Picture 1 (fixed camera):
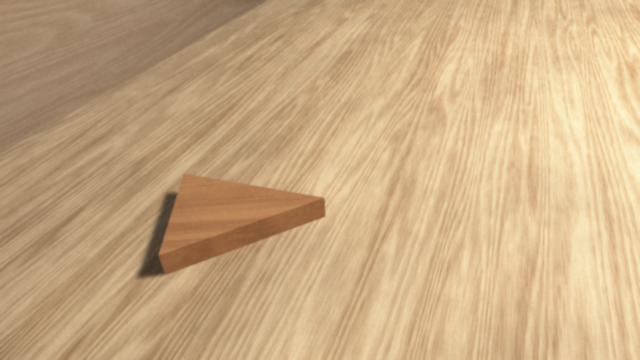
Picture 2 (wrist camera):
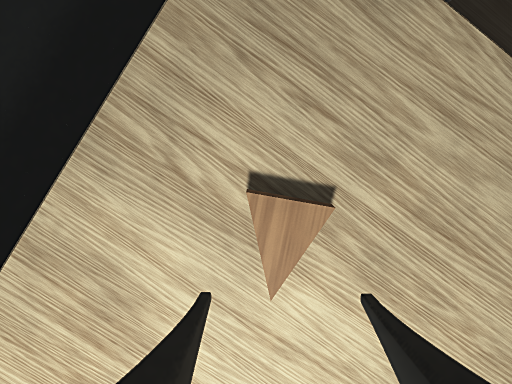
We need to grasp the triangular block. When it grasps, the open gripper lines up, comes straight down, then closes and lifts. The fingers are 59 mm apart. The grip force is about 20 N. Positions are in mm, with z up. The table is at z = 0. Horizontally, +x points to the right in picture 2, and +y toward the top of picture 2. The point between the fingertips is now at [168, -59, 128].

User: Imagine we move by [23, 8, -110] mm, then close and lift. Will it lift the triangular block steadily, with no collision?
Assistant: No.

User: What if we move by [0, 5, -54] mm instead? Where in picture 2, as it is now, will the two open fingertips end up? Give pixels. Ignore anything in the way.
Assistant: [225, 240] and [332, 241]

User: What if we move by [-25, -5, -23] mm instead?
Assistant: [166, 282] and [292, 283]

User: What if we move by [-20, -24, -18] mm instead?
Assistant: [174, 324] and [302, 326]

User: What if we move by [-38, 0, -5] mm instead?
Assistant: [121, 288] and [263, 290]

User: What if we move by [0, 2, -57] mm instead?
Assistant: [225, 243] and [331, 244]

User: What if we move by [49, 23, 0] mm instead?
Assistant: [336, 242] and [492, 243]

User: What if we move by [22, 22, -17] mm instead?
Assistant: [266, 231] and [403, 232]
